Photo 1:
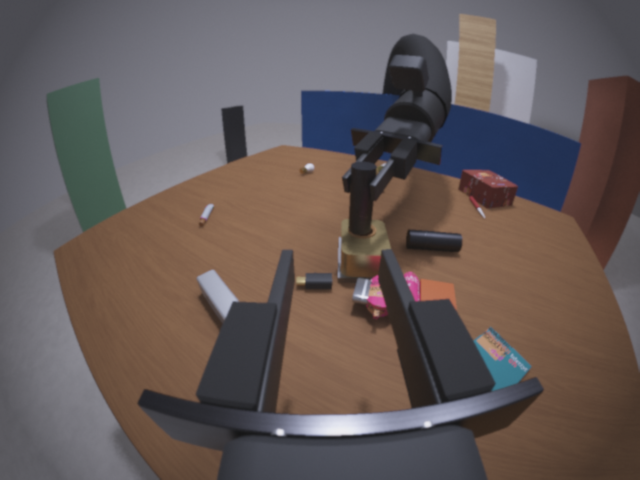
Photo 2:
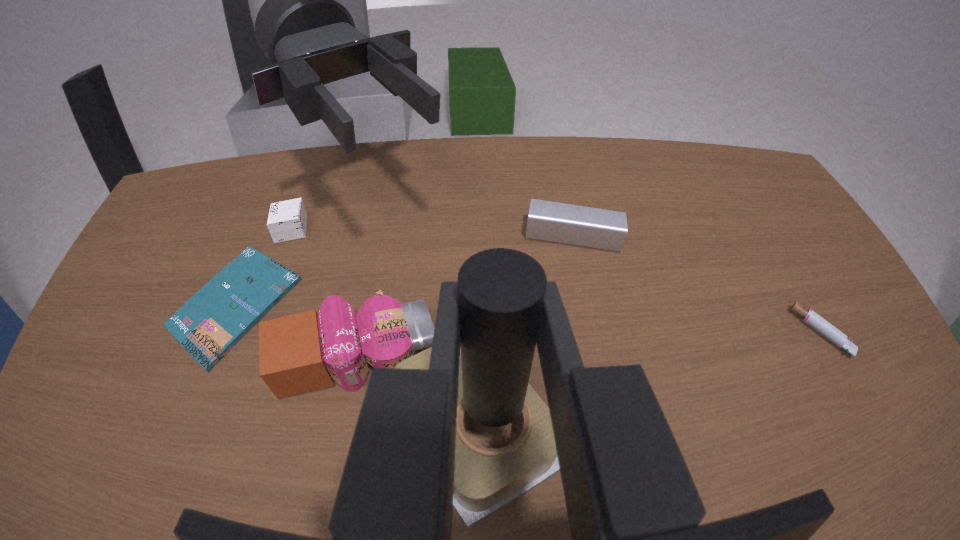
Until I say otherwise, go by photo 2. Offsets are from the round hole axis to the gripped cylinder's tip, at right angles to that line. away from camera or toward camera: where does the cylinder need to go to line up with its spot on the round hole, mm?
toward camera, 6.4 mm

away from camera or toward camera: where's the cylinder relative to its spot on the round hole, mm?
away from camera, 6.4 mm

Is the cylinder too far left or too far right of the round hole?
left

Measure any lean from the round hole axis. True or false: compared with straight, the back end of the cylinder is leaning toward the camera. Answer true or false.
false
